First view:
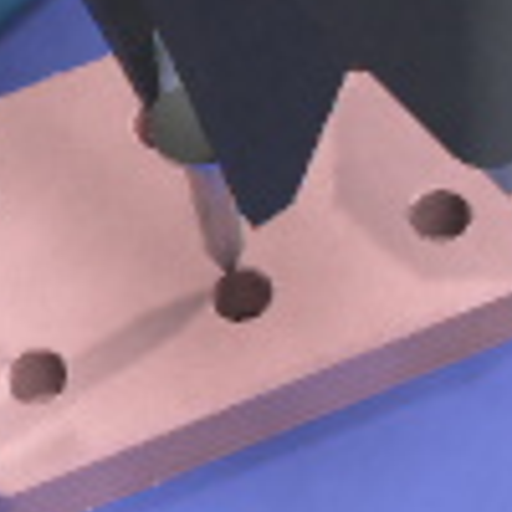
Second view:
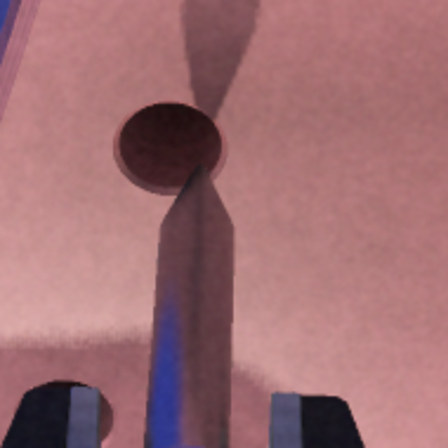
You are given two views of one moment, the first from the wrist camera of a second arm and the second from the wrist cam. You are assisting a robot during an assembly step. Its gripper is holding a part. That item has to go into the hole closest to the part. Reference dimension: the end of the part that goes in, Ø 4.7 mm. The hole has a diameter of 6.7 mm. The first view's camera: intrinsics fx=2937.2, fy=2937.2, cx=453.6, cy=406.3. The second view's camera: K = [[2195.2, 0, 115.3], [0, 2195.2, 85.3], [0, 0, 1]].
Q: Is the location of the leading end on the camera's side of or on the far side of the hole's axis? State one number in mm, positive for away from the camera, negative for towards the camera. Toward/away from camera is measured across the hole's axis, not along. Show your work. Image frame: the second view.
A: The second view: leading end at x=200, y=168, hole at x=170, y=148
The first view: leading end at x=230, y=273, hole at x=240, y=293
Let g be the gap along the axis, d the offset away from the second view's camera, and s the offset to the right in the second view
s ≈ 2.0 mm
In the second view it looks 1.1 mm out along the axis: 0.56 g + 0.83 d - 0.01 s = 1.1
In the first view it looks -0.6 mm across the axis (right is positive): 0.9 d - 0.44 s = -0.6
Solving: g = 1.5 mm, d = 0.3 mm
So: 0.3
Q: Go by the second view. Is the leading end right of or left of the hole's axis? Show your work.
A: Leading end at x=200, y=168, hole at x=170, y=148
Gap along the axis ≈ 1.6 mm
Pushed straight in, it lands at x=201, y=154
Its miss has a component of 31.3 px right
Scale that way ≈ 15.38 px/mm
Offset = 31.3 / 15.38 = 2.0 mm
So: right
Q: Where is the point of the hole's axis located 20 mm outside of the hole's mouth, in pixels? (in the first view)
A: x=222, y=207
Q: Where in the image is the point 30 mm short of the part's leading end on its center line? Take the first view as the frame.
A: x=201, y=137
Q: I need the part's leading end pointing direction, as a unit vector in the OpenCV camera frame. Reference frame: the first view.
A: [0.03, 0.42, 0.90]
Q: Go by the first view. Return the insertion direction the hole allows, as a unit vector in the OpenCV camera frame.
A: [0.03, 0.42, 0.90]
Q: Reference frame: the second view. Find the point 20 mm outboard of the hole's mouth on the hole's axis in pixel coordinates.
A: x=156, y=344
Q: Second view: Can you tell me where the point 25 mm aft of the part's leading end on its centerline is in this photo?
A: x=187, y=427
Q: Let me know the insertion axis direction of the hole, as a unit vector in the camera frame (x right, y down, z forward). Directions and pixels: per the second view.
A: [0.06, -0.54, 0.84]
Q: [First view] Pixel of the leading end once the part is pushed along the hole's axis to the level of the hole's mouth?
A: x=231, y=279
